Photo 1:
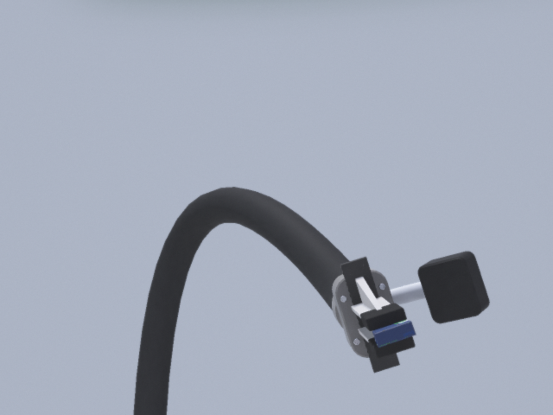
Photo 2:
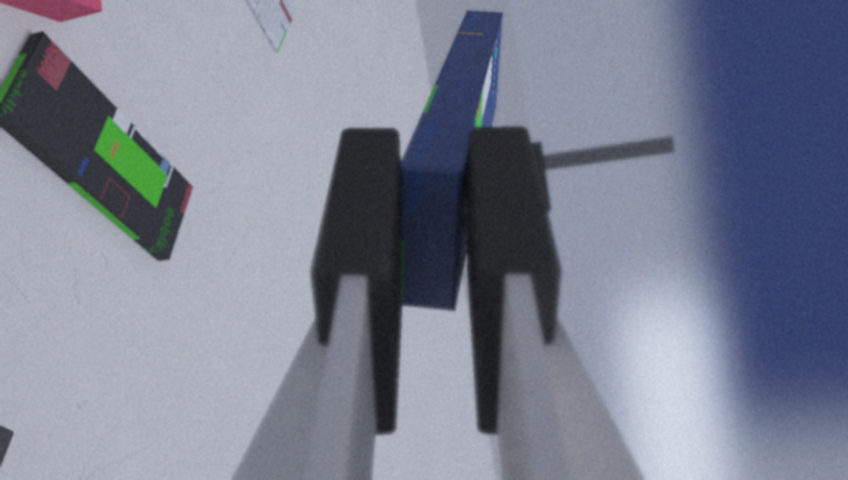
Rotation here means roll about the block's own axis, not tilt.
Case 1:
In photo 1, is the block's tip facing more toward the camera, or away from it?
Toward
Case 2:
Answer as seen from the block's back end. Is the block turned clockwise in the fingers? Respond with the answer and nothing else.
Yes
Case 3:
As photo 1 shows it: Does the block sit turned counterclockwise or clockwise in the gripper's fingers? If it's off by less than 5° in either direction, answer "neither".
neither
